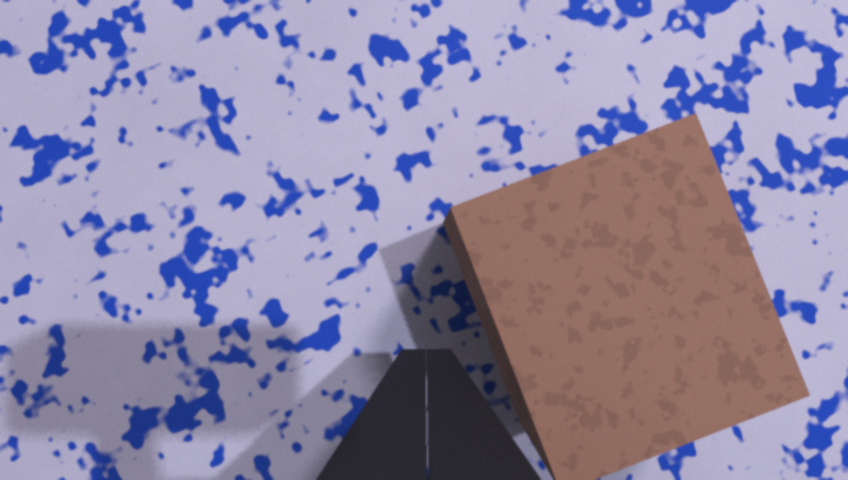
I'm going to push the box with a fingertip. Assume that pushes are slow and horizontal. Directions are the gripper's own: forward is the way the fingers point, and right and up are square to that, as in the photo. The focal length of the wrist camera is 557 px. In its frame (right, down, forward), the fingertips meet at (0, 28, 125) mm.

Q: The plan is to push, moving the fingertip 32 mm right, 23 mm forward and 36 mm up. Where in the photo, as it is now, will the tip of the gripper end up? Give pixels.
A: (564, 175)

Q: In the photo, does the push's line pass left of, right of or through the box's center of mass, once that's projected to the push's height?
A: Left of it

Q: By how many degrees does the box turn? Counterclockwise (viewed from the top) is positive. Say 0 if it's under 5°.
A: -29
